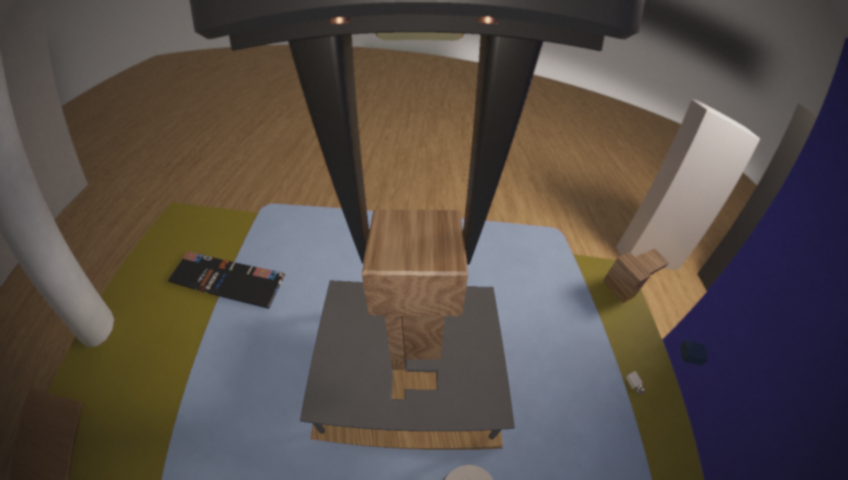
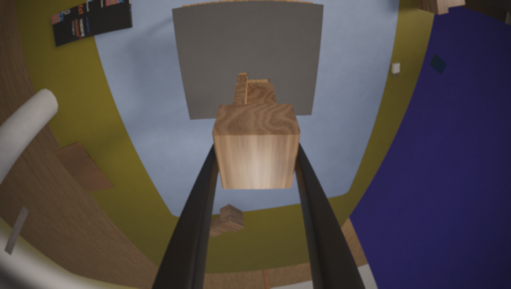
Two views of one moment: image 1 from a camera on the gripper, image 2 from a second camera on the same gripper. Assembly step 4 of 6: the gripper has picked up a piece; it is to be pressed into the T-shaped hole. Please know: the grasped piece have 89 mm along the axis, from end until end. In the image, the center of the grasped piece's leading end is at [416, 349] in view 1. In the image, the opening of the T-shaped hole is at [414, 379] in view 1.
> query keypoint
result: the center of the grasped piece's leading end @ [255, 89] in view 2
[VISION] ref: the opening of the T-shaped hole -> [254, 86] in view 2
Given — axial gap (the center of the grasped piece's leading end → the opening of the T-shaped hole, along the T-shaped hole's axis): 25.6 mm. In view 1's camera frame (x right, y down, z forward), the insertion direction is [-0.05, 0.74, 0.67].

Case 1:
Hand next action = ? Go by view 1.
Swing the piece's back end 2.5 degrees right, pivoting on its tip. Move the piece 0.77 cm closer to the camera. Then push it straight in.
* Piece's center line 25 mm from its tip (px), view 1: [416, 326]
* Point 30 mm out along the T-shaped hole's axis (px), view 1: [416, 357]
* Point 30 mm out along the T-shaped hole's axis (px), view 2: [255, 100]
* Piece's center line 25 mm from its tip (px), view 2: [255, 103]
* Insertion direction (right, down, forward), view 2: [-0.05, -0.63, 0.78]
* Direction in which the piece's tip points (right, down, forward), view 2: [0.00, -0.63, 0.78]
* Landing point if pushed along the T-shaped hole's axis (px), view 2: [254, 78]
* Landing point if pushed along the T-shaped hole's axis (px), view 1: [415, 368]
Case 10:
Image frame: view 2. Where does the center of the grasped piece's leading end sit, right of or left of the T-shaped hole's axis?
Right
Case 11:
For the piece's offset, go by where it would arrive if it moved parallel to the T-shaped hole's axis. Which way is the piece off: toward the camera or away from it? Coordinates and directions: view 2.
Toward the camera, 7.6 mm.
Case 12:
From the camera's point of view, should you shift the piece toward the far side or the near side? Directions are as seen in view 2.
The far side
